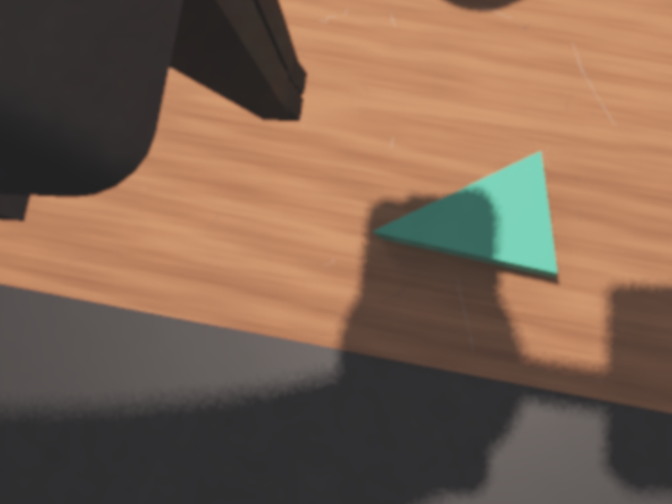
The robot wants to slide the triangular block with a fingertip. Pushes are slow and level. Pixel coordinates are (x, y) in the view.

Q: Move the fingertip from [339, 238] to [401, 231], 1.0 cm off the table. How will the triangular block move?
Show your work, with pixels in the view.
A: In the view, it goes mostly right.
The center of mass is at [491, 221].
The push's line passes through the center of mass.
Pushing right, through the center of mass, slides it with almost no turn.
Answer: It slides along with almost no turn.
